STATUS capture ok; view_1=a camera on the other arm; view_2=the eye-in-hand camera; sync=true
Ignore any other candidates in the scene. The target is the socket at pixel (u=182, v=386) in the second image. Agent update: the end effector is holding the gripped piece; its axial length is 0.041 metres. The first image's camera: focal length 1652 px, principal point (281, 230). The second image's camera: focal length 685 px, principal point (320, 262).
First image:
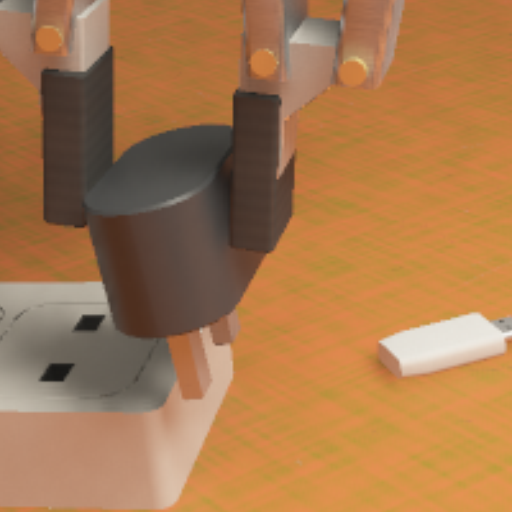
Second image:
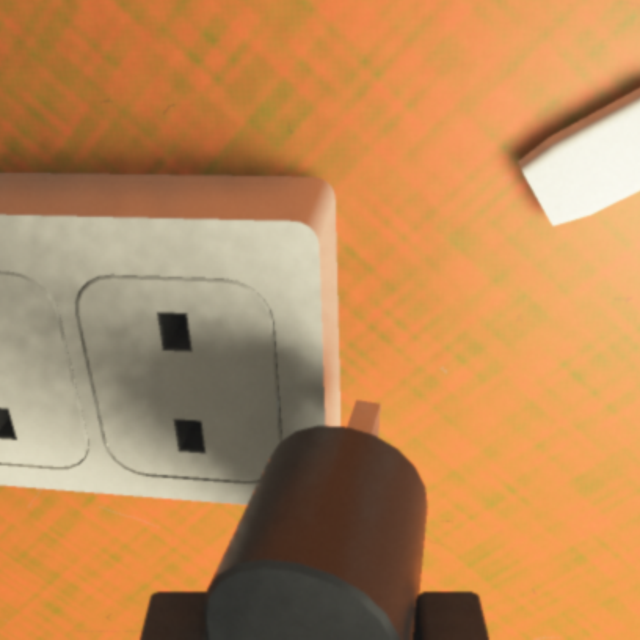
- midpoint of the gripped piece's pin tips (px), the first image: (213, 364)
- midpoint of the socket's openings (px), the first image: (73, 347)
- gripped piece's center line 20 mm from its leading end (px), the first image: (189, 269)
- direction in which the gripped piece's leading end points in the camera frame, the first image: [0.21, 0.91, 0.35]
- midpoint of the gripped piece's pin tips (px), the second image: (366, 466)
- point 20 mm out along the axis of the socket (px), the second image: (140, 466)
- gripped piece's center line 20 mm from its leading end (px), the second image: (339, 559)
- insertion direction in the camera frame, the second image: [0.14, -0.43, 0.89]
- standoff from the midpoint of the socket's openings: 3 mm
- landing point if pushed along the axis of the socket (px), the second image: (367, 455)
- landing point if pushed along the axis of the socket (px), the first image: (214, 377)
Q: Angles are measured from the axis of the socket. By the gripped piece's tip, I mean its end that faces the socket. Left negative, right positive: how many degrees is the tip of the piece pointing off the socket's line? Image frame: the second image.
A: 7°
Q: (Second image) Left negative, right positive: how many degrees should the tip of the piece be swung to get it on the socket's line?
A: -7°
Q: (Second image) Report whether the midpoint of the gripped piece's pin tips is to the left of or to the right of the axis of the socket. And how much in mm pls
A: 34 mm right
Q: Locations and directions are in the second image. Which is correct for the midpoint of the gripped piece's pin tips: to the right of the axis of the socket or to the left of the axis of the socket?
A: right
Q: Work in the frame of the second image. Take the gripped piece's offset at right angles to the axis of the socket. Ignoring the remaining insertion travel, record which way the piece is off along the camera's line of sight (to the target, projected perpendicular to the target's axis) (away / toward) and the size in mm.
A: Away, 3 mm
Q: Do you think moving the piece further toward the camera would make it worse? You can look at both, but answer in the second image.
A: No
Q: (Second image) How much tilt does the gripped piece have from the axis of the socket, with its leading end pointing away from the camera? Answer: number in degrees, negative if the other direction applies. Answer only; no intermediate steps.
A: -2
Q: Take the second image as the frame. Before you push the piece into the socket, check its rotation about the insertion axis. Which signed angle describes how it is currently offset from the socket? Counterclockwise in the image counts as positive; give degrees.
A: -2°
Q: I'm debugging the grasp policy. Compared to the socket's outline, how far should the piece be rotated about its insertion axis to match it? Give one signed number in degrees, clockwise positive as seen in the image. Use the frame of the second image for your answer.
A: -2°
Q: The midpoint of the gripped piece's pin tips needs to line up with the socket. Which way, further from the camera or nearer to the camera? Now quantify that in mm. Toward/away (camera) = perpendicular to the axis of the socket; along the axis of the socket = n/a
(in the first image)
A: 22 mm further
